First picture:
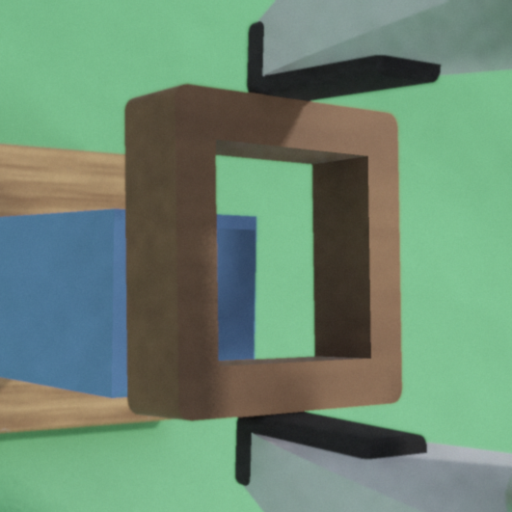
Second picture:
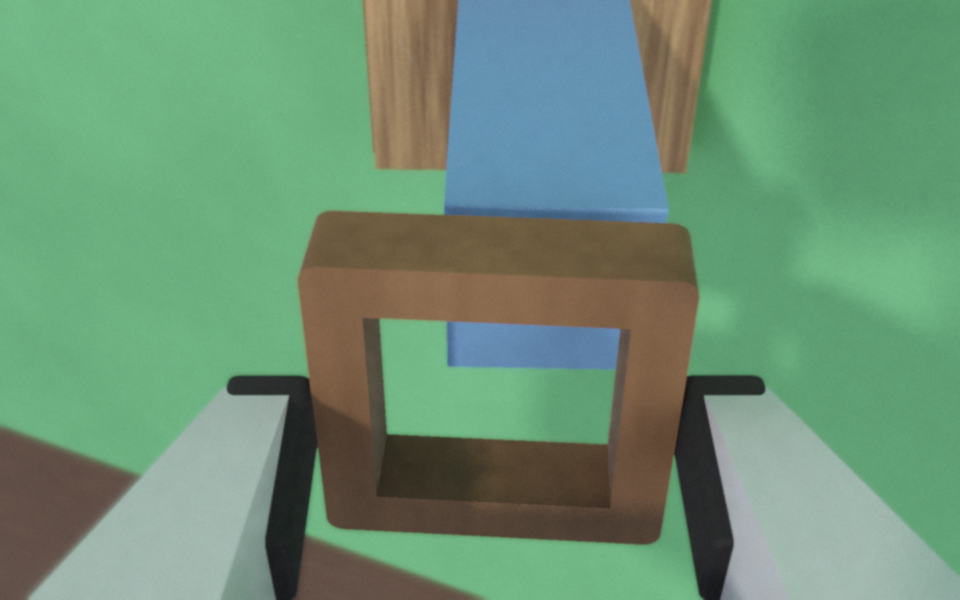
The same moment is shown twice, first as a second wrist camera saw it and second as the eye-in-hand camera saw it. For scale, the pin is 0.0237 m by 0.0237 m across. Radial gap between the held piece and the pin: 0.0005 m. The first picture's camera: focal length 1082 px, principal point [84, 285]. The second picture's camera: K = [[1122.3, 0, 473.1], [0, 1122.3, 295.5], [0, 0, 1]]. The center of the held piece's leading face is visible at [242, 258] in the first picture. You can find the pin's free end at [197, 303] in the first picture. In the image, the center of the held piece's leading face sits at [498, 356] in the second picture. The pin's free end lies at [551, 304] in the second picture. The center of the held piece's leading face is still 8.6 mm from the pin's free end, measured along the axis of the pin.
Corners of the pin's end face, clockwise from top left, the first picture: [136, 224], [255, 229], [253, 376], [134, 383]
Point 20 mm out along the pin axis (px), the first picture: [308, 309]
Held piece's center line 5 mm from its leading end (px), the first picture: [271, 256]
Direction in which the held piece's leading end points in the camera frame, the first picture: [-0.57, 0.02, 0.82]
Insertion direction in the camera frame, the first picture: [-0.54, -0.02, 0.84]
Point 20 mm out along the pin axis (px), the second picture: [557, 439]
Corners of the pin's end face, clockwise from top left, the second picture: [462, 232], [649, 235], [632, 369], [463, 366]
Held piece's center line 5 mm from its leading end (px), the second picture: [496, 389]
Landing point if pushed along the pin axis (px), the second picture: [499, 303]
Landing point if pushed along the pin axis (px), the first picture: [198, 258]

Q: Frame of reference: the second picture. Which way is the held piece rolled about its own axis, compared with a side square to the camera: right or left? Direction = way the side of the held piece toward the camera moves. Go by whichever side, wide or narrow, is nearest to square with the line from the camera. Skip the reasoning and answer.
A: Left

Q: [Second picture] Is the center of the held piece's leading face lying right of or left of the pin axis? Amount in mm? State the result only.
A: Left, 5.8 mm

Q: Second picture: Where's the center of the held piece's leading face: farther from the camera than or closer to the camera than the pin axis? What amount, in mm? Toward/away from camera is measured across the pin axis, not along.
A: Closer, 0.3 mm

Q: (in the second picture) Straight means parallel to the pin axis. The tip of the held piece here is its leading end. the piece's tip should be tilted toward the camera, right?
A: yes

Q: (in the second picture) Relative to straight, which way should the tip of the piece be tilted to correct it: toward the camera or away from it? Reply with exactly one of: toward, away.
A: toward

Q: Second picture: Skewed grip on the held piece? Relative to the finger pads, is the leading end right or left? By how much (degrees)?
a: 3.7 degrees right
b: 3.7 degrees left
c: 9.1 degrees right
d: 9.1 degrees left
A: a
